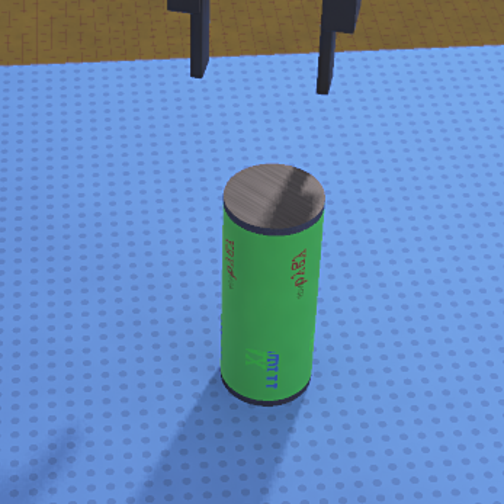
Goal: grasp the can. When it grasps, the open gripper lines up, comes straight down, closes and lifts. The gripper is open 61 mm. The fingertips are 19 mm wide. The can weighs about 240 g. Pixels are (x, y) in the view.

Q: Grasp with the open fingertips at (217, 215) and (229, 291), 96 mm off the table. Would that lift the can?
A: No.
